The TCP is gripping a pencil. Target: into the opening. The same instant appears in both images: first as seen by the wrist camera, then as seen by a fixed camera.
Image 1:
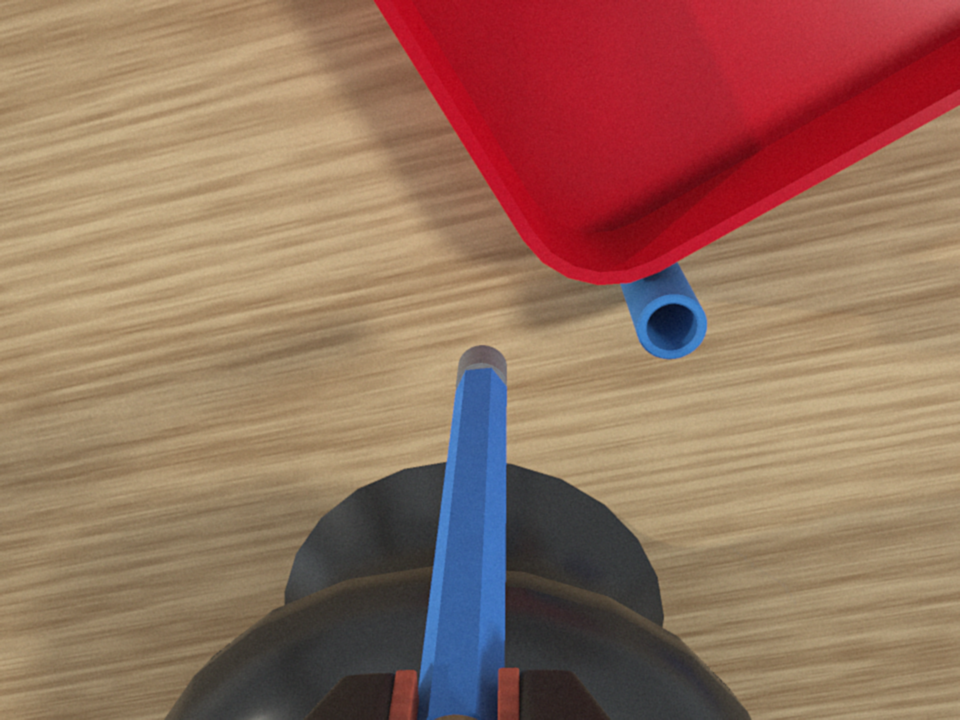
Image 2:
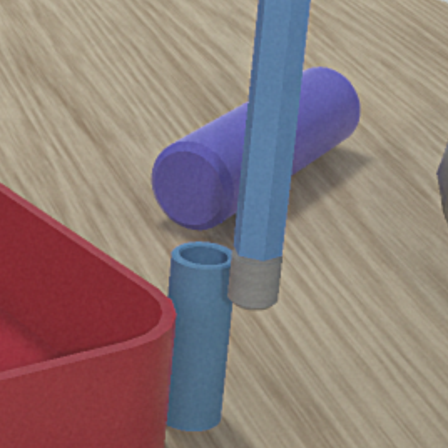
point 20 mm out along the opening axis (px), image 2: (213, 157)
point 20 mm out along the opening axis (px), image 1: (692, 374)
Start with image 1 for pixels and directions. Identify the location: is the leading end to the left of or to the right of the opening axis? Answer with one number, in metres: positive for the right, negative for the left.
-0.0344
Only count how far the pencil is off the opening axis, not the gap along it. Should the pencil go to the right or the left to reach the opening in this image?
The right
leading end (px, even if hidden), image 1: (482, 365)
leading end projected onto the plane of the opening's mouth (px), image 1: (483, 351)
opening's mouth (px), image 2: (204, 254)
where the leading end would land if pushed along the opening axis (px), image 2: (248, 335)
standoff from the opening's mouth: 0.0064 m
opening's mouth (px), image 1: (672, 328)
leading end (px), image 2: (252, 302)
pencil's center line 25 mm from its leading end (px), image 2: (266, 167)
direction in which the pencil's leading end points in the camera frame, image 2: [-0.08, 0.94, 0.34]
